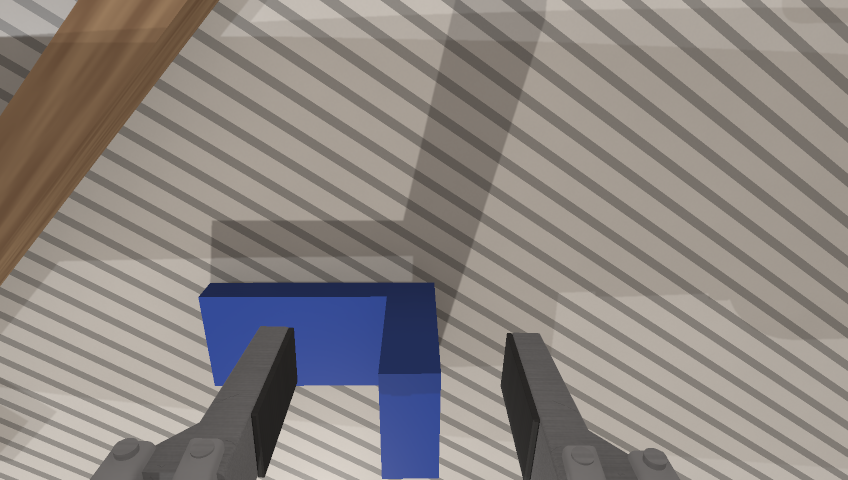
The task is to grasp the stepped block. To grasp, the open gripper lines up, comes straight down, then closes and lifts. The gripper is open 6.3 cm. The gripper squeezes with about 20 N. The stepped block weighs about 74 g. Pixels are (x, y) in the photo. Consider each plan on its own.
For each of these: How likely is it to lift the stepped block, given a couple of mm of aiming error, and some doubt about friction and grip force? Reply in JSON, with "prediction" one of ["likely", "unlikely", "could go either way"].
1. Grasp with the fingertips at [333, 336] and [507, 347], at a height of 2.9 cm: {"prediction": "likely"}
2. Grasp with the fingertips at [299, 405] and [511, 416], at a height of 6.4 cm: {"prediction": "unlikely"}
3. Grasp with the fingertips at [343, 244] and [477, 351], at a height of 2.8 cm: {"prediction": "unlikely"}
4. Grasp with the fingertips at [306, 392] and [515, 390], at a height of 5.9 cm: {"prediction": "could go either way"}
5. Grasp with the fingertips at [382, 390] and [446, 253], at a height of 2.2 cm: {"prediction": "unlikely"}
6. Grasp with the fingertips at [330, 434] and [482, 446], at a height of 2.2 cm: {"prediction": "unlikely"}
